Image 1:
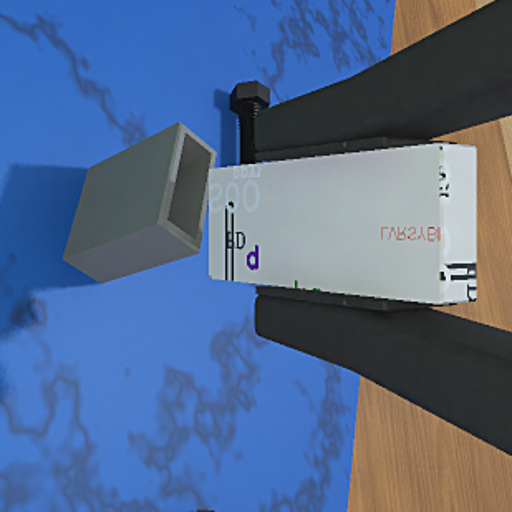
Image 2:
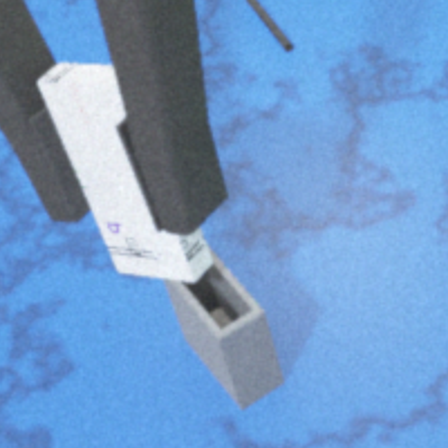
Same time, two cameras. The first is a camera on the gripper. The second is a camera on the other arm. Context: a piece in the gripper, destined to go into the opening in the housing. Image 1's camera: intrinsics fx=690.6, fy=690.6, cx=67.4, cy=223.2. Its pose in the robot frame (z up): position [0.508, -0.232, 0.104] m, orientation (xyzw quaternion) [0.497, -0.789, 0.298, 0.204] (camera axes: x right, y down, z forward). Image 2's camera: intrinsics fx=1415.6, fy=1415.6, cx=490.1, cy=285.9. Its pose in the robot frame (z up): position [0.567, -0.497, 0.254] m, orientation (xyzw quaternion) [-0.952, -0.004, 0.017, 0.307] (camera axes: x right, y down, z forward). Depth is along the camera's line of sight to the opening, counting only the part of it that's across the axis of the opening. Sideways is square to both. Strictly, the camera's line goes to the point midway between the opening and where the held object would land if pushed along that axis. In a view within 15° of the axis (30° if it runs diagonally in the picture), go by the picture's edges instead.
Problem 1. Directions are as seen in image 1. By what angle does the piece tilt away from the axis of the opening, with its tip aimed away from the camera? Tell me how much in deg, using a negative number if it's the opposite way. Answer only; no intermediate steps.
17.0

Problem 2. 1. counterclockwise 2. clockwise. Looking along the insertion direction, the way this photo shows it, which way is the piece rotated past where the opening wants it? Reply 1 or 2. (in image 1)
1

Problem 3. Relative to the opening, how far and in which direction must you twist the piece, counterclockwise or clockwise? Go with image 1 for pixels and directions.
Twist it 28.8° clockwise.

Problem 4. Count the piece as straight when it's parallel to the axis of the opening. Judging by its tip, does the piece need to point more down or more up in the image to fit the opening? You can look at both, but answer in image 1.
down

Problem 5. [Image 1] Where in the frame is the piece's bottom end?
(222, 223)

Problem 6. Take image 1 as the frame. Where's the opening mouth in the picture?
(190, 184)

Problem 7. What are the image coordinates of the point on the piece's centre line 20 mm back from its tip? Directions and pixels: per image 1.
(309, 223)

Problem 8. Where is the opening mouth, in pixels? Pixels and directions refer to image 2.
(210, 288)

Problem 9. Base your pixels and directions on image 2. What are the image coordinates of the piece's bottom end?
(166, 268)

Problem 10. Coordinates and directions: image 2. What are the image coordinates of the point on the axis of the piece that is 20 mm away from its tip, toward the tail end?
(132, 183)

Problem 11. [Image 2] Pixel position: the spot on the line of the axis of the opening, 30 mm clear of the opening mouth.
(179, 192)

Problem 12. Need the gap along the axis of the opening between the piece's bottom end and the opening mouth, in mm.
4

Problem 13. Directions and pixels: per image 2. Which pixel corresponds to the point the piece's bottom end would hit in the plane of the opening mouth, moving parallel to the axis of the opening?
(170, 280)

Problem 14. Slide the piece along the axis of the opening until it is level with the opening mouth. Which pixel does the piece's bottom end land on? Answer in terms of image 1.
(204, 229)
